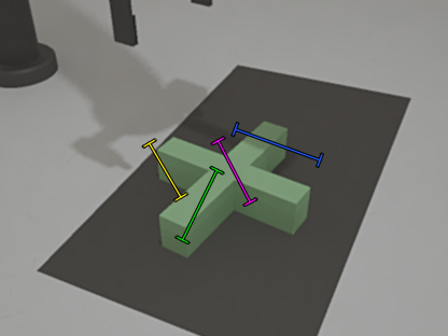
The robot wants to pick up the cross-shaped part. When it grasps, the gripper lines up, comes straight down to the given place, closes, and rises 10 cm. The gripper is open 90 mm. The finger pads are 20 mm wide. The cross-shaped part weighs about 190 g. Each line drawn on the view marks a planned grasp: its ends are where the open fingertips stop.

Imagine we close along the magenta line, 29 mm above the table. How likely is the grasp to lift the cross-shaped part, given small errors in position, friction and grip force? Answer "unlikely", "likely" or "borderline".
likely
